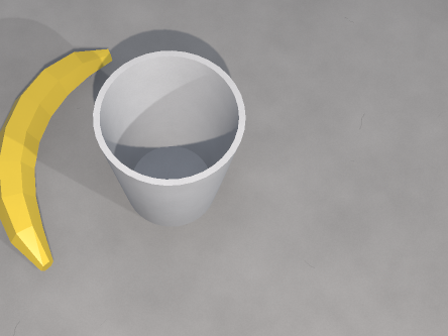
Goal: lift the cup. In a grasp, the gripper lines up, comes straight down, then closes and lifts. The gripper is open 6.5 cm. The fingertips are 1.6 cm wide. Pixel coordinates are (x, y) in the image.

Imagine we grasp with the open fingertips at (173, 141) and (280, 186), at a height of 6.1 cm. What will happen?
It's held firmly, and lifts cleanly.
